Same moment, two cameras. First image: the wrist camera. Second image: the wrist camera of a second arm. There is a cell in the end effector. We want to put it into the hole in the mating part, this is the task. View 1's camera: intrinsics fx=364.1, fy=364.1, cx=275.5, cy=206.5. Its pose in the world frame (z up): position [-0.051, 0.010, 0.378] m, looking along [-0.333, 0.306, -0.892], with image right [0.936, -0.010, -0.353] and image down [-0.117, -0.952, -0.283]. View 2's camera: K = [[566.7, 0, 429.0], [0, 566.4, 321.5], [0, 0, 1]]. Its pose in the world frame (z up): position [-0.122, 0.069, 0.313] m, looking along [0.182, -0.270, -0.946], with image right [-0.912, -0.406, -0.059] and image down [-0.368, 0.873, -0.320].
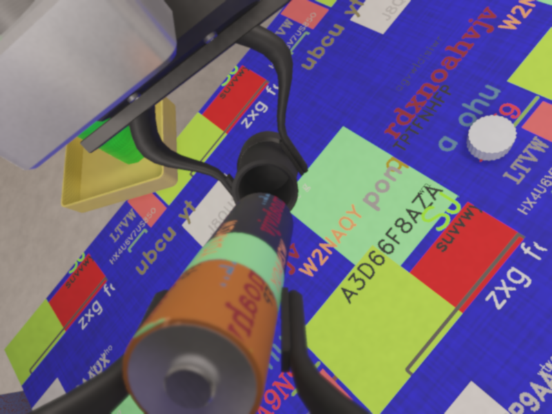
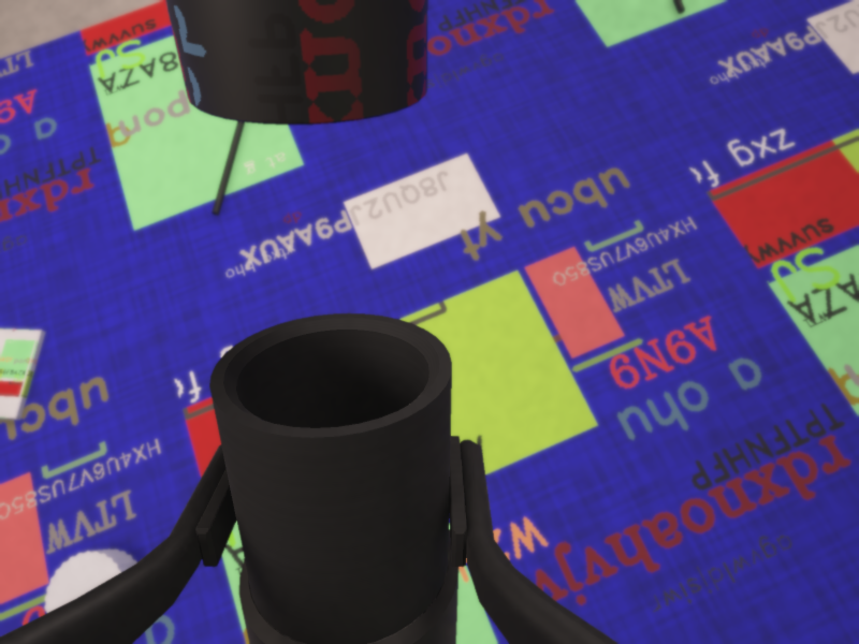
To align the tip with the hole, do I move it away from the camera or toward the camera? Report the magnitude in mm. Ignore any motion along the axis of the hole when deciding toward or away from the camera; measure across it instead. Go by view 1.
0.0 mm
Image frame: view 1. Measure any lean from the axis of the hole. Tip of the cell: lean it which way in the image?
Left
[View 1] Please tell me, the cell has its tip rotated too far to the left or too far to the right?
Too far to the right.
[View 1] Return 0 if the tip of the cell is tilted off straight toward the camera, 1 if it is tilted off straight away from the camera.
1
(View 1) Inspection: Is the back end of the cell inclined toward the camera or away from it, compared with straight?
The back end is inclined 7° toward the camera.
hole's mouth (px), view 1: (265, 192)
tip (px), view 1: (261, 223)
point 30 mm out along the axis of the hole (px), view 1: (261, 226)
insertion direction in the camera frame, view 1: [0.01, -0.40, 0.92]
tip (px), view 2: (311, 93)
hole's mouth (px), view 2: (334, 363)
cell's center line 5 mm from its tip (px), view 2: (305, 32)
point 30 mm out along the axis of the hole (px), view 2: (309, 74)
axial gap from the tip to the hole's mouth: 28.4 mm
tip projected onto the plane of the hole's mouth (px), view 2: (334, 364)
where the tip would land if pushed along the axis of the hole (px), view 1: (264, 192)
